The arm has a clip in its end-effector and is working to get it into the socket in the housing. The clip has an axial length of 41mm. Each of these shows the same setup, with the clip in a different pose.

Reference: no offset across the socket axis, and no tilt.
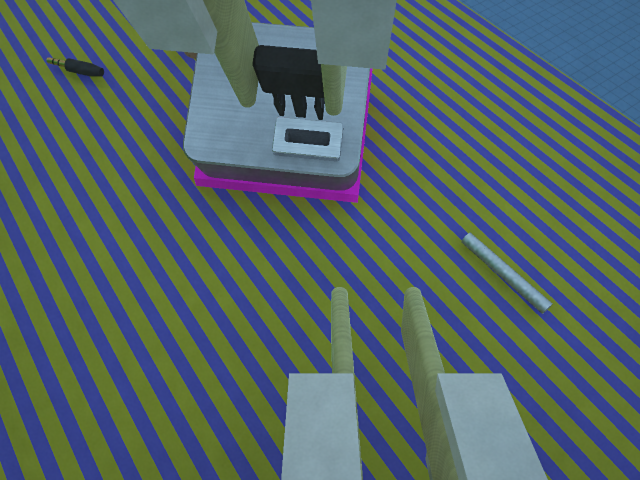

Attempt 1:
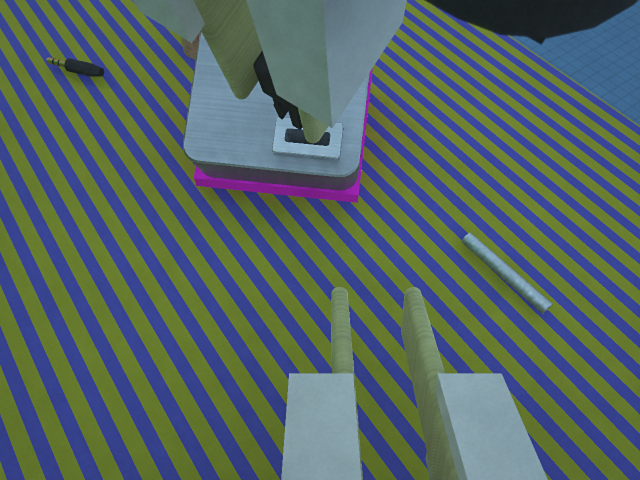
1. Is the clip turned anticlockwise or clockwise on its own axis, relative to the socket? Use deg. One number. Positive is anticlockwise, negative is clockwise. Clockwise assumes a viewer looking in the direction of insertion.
-26

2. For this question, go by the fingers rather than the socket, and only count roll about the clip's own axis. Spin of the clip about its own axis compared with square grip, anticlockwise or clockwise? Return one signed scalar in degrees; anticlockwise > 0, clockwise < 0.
0

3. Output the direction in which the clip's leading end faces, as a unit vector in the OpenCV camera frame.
[0.05, 0.13, 0.99]

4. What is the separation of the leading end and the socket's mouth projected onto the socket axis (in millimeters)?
26

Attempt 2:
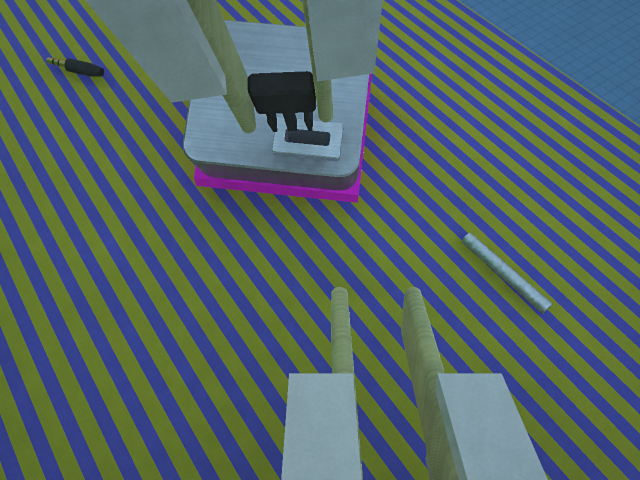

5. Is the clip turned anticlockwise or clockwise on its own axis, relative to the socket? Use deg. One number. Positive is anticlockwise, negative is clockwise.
+8

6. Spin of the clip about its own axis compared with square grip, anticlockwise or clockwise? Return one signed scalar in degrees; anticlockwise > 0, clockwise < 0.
-6

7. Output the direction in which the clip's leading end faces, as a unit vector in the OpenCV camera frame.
[0.05, 0.13, 0.99]

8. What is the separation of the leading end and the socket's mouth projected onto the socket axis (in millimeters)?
9

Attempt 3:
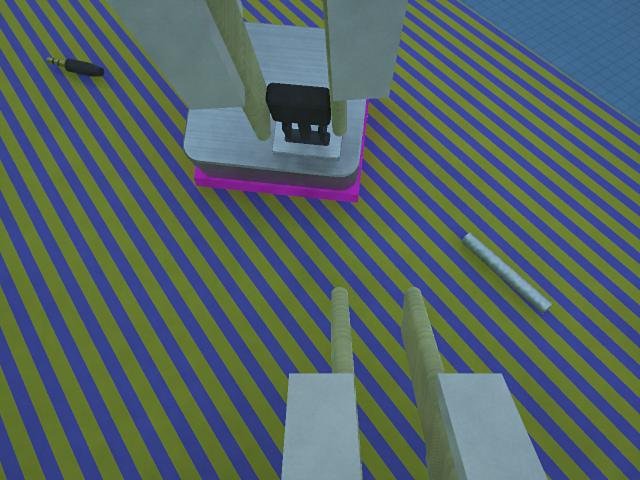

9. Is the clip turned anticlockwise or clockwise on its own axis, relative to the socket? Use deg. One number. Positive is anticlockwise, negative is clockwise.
0

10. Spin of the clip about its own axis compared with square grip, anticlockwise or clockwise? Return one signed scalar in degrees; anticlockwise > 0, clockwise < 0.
-9

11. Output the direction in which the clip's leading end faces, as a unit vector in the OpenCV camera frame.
[0.05, 0.13, 0.99]

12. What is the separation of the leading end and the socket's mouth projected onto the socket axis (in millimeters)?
3

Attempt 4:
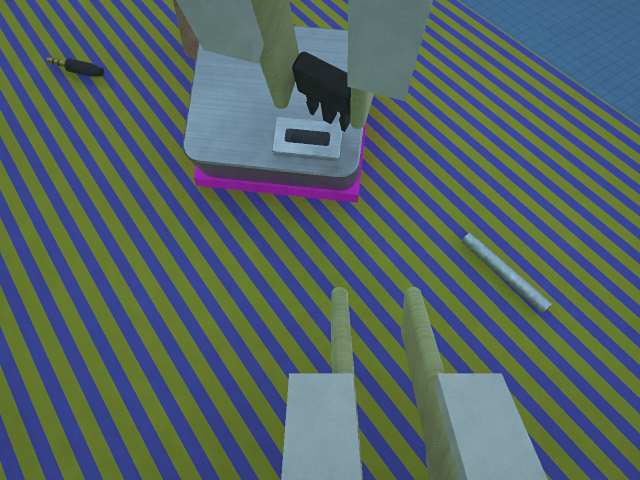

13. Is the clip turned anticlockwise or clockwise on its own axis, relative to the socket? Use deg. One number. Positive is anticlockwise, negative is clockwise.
-23

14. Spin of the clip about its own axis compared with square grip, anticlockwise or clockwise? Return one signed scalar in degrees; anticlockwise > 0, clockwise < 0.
-13

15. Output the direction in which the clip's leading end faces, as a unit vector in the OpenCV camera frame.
[0.06, 0.12, 0.99]

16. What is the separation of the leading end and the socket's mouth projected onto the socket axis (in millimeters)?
12
